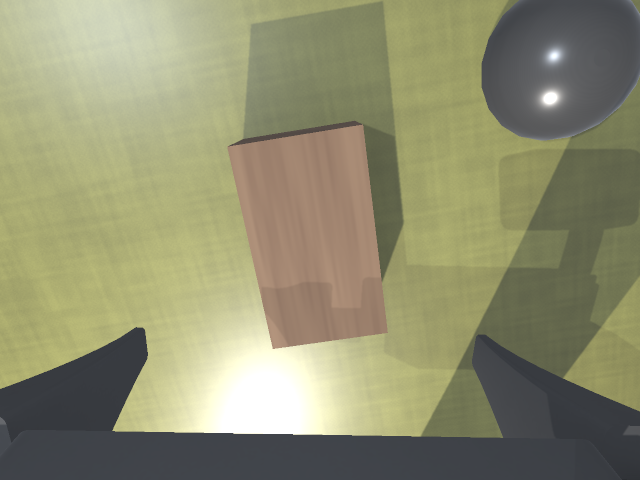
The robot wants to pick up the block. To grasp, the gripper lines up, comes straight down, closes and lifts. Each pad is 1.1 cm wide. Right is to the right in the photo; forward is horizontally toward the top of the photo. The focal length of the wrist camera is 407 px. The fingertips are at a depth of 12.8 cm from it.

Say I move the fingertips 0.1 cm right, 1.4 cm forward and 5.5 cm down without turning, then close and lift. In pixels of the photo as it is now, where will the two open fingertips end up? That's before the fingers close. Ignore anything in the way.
[194, 242] and [432, 247]

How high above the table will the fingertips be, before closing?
4.3 cm

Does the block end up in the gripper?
No.

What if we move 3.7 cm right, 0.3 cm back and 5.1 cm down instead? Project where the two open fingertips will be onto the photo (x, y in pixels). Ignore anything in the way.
[278, 281] and [513, 287]

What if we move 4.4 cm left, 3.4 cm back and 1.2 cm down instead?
[53, 403] and [333, 408]

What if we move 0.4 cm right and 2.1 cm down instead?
[179, 310] and [462, 316]
